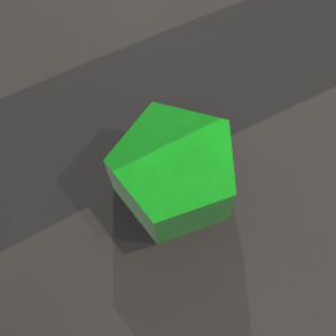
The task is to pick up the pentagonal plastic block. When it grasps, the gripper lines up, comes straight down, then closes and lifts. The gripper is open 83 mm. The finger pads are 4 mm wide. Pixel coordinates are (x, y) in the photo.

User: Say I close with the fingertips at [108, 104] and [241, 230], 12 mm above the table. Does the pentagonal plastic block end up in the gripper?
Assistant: Yes.
